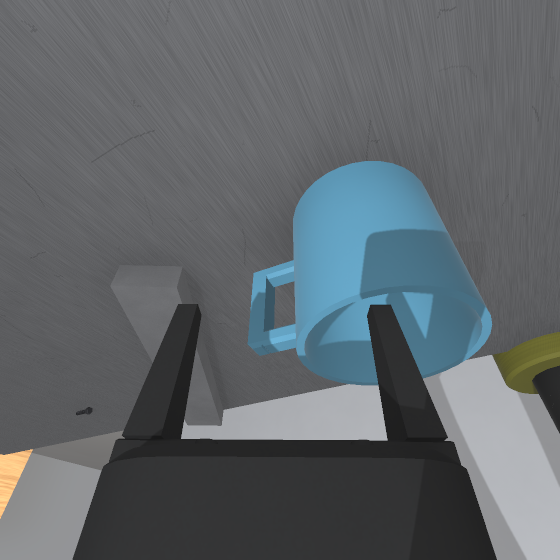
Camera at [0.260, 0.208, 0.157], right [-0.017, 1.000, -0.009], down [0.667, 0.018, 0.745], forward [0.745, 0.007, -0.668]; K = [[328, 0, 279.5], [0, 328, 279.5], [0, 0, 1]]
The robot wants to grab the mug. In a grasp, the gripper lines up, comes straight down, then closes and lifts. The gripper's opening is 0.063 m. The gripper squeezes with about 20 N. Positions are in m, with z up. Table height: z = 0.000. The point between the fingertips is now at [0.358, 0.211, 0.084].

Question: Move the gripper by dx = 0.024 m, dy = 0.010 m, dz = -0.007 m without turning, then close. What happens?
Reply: It's held firmly, and lifts cleanly.

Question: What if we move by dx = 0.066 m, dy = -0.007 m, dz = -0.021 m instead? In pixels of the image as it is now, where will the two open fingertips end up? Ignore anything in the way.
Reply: [213, 349] and [324, 350]

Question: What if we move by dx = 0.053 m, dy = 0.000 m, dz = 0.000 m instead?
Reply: [217, 373] and [345, 373]

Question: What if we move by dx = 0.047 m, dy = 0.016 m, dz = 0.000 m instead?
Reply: [249, 368] and [381, 368]

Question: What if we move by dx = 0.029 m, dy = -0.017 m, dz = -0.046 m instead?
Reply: [192, 271] and [310, 272]
